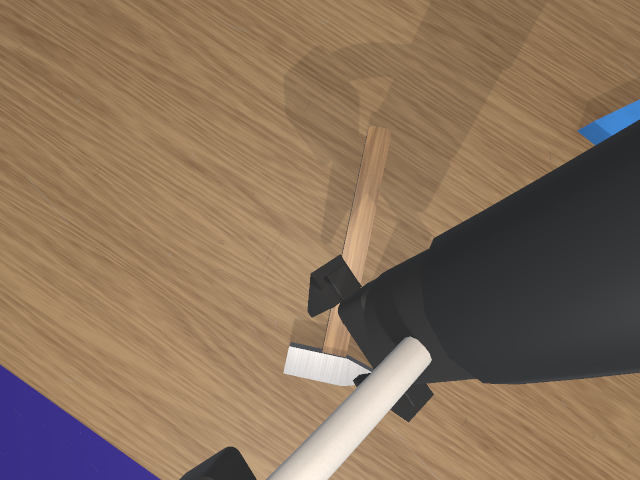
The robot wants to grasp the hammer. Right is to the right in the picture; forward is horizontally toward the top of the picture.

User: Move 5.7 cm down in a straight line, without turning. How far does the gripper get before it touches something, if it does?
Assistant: About 3.0 cm
